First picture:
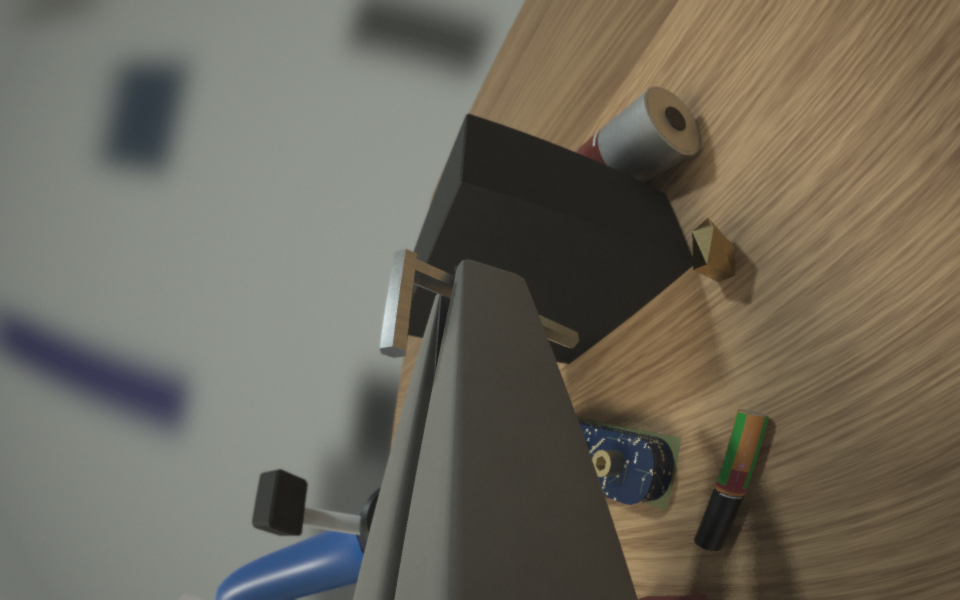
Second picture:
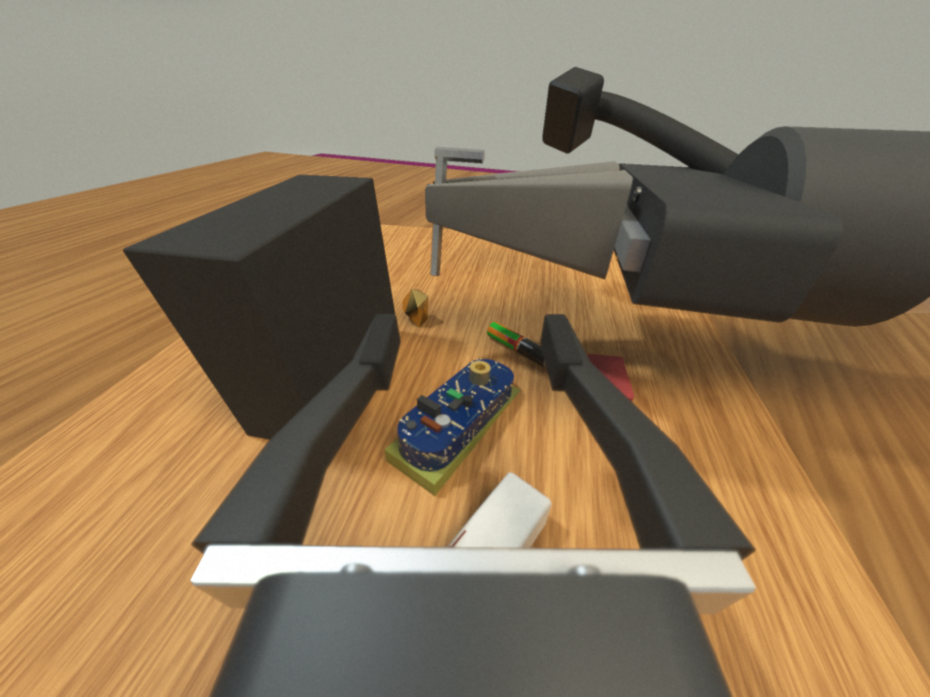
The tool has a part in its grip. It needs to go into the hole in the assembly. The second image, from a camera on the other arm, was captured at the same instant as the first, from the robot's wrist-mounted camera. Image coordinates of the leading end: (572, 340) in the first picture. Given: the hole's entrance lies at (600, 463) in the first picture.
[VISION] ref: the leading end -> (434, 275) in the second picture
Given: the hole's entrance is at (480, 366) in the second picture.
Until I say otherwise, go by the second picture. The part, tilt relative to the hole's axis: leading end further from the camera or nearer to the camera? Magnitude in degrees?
nearer, 13°

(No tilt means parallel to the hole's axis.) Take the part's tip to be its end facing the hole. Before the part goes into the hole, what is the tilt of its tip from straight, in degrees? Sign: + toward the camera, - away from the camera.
+13°
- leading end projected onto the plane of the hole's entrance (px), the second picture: (434, 328)
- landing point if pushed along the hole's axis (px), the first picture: (643, 355)

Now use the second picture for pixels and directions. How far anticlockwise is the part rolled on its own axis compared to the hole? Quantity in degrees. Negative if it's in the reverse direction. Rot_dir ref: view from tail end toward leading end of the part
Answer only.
21

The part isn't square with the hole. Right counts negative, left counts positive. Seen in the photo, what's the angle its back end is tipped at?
-2°

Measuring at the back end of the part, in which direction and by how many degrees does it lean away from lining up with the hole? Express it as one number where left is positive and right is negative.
-2°
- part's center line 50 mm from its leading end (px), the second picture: (441, 169)
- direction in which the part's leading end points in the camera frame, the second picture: [-0.09, 0.93, 0.36]
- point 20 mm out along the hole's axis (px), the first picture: (558, 464)

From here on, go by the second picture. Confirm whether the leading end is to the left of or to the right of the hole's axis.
left

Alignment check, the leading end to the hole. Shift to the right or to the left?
right

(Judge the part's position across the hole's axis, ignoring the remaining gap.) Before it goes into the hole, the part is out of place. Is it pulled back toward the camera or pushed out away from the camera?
Pushed out

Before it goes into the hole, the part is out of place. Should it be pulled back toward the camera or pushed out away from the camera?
Pulled back
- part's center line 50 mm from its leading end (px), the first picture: (428, 277)
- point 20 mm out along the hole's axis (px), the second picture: (483, 332)

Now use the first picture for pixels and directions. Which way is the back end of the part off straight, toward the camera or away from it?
Toward the camera, by 12°.
